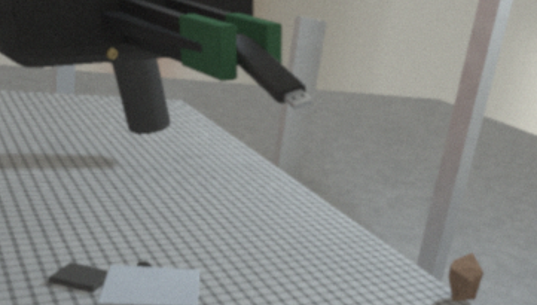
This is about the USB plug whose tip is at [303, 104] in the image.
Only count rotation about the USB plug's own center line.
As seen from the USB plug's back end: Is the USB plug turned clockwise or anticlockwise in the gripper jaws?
Clockwise

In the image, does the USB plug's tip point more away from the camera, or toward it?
Toward
